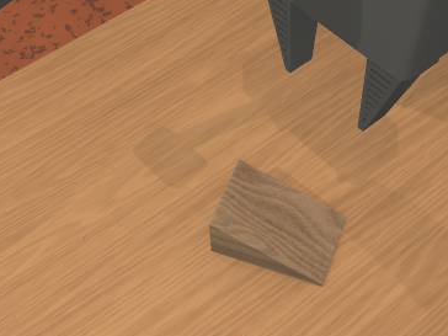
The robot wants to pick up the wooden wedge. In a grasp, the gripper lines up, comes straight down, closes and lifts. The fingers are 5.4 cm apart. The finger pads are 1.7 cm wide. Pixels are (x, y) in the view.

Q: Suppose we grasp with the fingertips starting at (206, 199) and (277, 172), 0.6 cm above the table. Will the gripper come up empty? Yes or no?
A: Yes
